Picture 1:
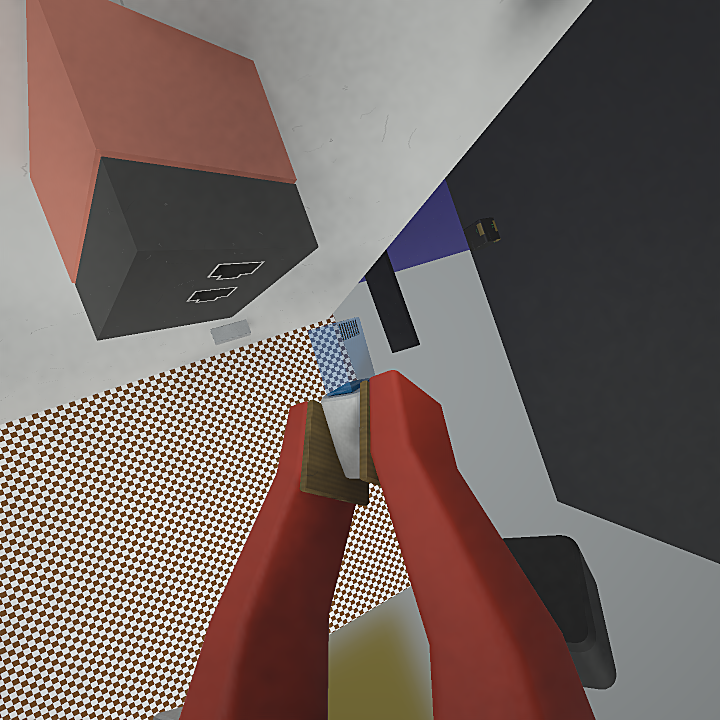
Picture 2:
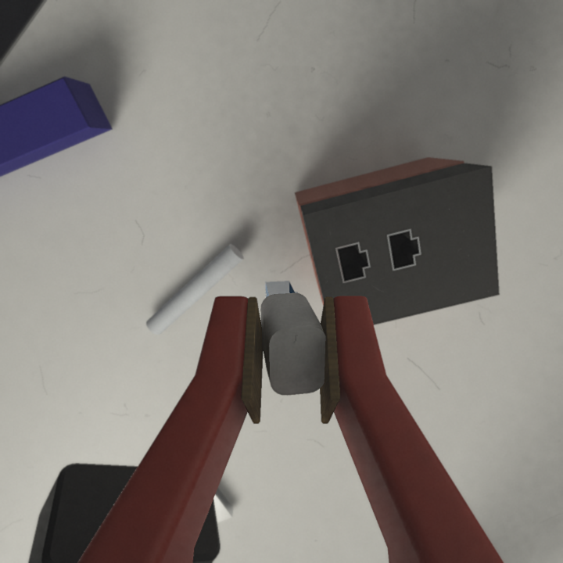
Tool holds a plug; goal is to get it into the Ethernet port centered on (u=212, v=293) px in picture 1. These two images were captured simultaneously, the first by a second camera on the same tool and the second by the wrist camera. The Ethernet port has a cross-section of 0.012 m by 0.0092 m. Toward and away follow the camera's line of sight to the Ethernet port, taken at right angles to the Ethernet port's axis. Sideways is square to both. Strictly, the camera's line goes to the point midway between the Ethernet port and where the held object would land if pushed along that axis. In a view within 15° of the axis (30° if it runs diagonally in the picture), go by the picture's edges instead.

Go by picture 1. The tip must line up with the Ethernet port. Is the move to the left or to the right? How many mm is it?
Left, 25.9 mm

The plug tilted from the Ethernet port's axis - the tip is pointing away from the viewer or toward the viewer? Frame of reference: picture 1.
Toward

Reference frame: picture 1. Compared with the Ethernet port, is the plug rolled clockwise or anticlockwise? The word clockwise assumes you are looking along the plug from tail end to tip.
Clockwise

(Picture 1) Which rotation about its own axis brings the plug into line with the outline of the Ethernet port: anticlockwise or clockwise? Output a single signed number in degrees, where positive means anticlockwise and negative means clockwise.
14

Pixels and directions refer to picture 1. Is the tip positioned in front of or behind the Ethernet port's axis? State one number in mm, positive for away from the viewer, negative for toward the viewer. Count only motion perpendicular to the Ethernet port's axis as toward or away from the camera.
-33.8

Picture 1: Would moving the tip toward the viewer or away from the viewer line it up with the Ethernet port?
Away
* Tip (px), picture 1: [334, 323]
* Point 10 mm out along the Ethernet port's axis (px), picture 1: [224, 325]
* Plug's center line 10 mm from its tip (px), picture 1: [346, 366]
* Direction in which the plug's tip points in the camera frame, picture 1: [-0.27, -0.95, -0.14]
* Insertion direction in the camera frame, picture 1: [-0.34, -0.94, -0.04]
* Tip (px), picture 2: [277, 300]
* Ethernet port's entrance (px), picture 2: [401, 250]
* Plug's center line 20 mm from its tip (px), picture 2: [287, 331]
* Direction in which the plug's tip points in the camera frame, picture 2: [-0.15, -0.29, 0.94]
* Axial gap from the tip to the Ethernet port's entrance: 24.0 mm
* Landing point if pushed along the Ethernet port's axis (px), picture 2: [277, 272]
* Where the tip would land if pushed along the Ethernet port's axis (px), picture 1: [296, 220]
